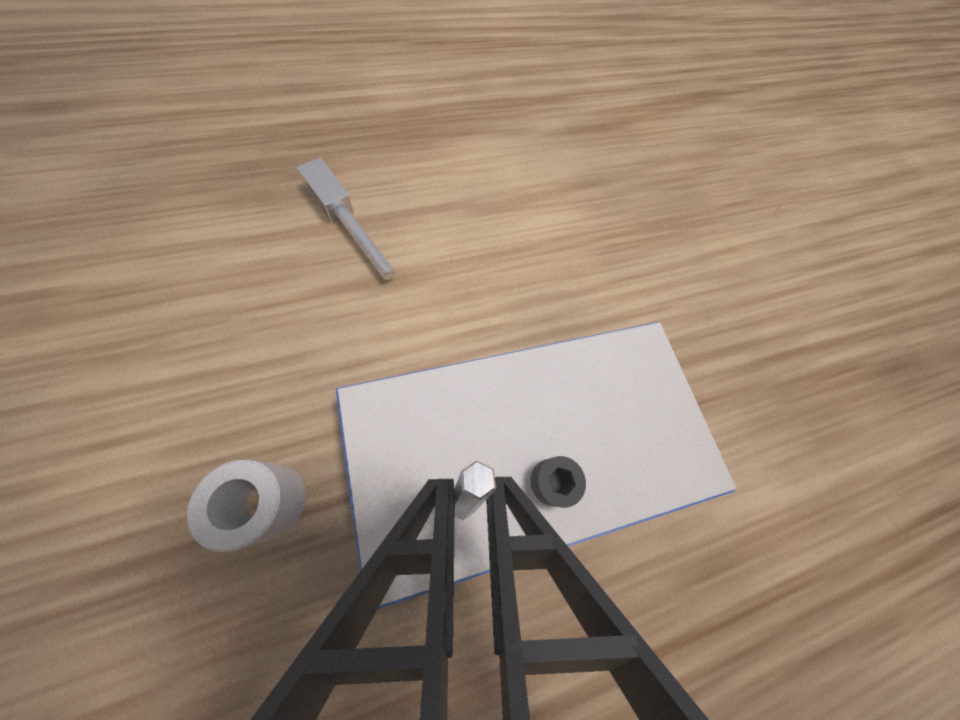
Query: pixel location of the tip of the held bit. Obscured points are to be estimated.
[462, 506]
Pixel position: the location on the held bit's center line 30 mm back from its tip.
[478, 480]
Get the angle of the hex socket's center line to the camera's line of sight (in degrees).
19°
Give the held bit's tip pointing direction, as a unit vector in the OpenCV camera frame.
[-0.13, 0.50, 0.85]
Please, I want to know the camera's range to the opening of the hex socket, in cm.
10.7 cm
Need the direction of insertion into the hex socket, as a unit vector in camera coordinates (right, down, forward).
[-0.12, 0.34, 0.93]
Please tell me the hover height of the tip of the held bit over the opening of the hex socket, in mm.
7.6 mm
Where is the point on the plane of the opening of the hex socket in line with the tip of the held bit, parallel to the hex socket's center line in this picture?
[460, 504]
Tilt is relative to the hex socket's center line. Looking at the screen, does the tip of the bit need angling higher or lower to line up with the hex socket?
Higher
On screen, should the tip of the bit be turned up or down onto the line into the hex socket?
up
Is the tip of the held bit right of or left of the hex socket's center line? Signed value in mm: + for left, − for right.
28.5
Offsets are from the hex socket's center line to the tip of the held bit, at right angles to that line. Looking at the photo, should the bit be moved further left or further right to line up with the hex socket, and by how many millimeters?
Further right, 28.5 mm
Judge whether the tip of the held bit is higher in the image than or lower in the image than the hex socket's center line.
lower
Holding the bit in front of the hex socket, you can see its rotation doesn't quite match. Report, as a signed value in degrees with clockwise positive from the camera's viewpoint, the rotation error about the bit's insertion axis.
+11 degrees
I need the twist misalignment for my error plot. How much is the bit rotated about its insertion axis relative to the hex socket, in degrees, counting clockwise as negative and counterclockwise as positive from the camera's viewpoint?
-11°
